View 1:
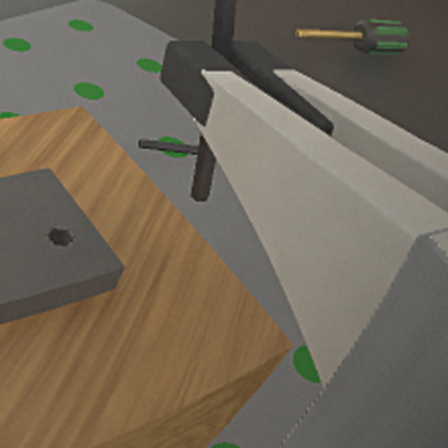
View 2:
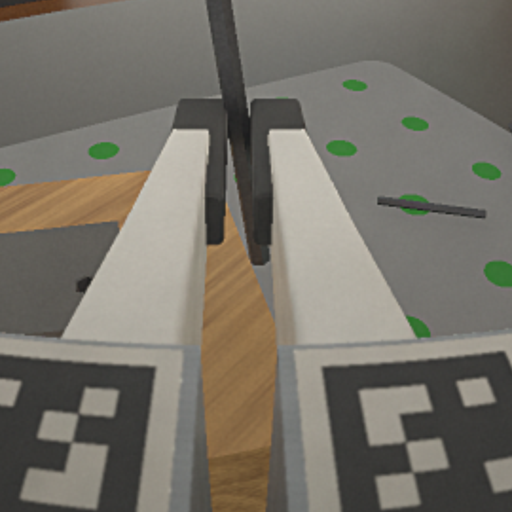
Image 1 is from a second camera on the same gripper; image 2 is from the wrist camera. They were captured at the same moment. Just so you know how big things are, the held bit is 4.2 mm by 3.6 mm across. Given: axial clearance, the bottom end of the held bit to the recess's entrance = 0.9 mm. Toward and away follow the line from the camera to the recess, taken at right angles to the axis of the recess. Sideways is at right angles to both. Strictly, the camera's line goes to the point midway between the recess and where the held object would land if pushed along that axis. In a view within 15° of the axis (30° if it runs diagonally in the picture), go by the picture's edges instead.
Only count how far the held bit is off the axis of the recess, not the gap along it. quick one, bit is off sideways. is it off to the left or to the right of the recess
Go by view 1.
to the right
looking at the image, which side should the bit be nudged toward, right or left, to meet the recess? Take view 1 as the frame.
left
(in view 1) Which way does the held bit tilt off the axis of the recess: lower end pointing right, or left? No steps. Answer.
right
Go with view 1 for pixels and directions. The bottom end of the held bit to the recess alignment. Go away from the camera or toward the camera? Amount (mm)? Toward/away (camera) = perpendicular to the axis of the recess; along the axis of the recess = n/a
toward, 24.7 mm
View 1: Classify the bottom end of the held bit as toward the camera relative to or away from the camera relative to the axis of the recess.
away
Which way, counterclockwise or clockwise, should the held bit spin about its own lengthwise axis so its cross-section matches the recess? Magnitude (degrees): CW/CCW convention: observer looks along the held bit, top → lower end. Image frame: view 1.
clockwise, 2 deg
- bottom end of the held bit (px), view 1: x=199, y=197
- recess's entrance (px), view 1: x=60, y=235
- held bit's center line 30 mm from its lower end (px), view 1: x=220, y=63
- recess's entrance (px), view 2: x=87, y=284
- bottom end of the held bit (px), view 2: x=260, y=260
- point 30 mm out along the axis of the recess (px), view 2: x=63, y=151
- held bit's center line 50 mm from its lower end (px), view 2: x=219, y=6
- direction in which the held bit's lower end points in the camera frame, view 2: [0.14, 0.90, 0.41]
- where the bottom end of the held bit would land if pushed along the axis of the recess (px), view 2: x=260, y=263
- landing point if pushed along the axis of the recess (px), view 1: x=198, y=200
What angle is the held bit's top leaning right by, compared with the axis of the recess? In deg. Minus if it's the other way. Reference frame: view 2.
-9
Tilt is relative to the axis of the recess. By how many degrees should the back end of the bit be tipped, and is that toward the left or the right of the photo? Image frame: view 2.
9°, toward the right.
